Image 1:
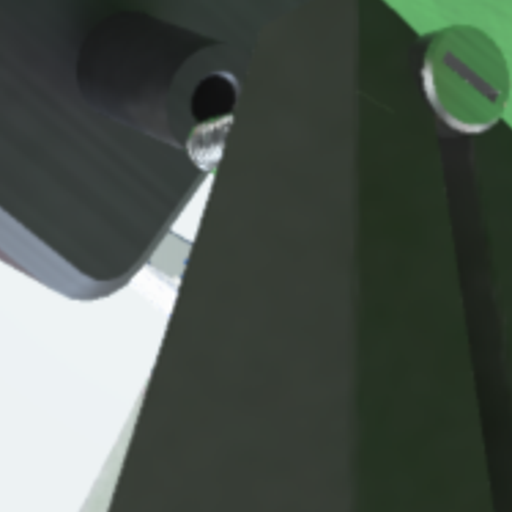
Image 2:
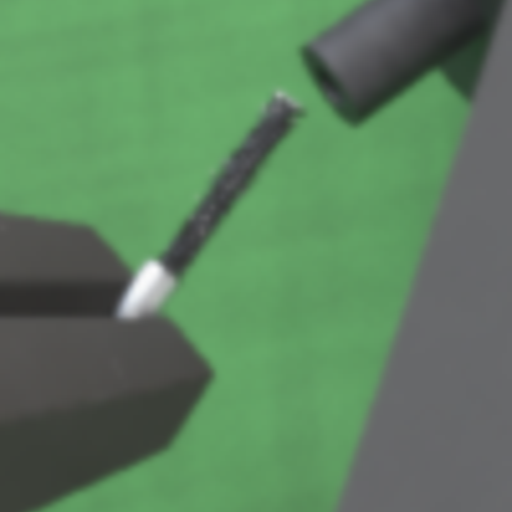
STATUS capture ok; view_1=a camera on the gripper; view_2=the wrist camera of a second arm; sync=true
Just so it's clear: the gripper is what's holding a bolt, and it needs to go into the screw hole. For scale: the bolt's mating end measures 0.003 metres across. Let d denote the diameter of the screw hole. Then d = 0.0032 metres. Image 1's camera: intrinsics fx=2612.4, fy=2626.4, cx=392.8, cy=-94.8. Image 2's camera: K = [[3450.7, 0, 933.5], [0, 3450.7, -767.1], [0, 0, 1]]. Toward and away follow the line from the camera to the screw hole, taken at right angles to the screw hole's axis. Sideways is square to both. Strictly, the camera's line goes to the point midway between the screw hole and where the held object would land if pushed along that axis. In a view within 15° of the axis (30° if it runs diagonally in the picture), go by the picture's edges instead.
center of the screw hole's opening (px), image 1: (215, 100)
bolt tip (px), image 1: (207, 146)
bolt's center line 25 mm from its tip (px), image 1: (457, 80)
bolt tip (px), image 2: (291, 100)
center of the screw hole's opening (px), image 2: (329, 86)
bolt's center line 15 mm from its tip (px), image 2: (157, 284)
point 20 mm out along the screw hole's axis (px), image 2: (92, 259)
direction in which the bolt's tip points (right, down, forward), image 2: [0.55, -0.75, 0.36]
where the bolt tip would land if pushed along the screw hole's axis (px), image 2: (331, 71)
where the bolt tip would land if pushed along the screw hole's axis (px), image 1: (178, 133)
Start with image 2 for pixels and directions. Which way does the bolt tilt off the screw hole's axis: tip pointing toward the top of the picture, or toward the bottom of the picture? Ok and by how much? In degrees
up, 18.4°
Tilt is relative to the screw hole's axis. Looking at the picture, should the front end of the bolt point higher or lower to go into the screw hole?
lower
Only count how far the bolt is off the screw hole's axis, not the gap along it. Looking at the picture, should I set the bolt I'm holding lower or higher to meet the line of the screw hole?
lower
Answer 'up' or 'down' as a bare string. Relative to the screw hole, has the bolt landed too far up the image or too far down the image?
up
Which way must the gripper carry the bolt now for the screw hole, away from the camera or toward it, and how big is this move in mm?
Away from the camera, 3.1 mm.
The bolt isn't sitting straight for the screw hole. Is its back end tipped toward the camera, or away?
Away
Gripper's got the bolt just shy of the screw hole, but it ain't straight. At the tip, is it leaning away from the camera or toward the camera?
Toward
